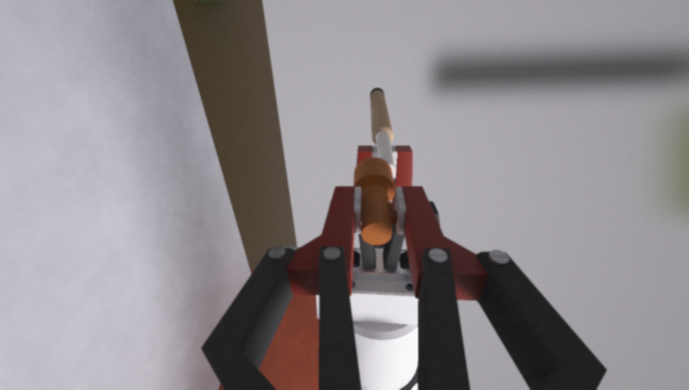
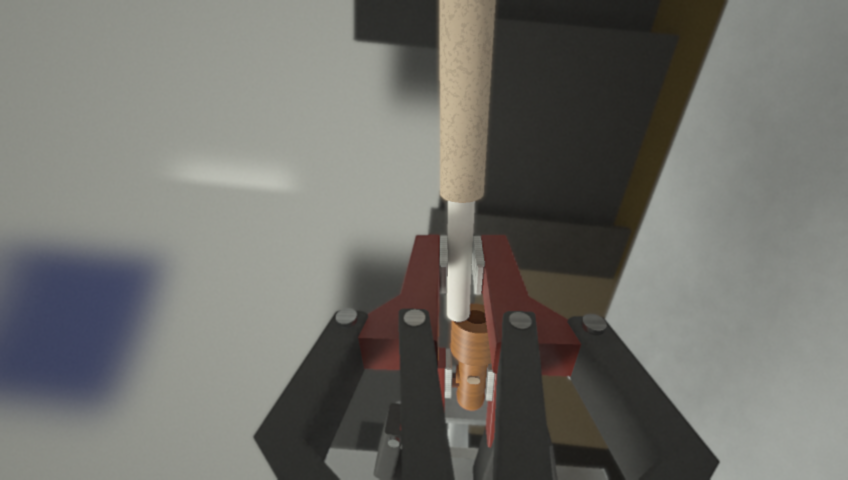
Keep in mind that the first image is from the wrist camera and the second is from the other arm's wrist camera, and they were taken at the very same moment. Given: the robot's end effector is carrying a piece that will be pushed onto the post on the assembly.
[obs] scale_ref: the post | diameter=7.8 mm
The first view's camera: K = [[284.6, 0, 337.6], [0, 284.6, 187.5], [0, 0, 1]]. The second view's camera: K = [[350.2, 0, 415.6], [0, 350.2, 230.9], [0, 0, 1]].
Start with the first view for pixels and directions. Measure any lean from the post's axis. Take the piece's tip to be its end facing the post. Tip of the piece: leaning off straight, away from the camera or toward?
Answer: Toward

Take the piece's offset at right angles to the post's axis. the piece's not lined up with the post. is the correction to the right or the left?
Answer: to the right
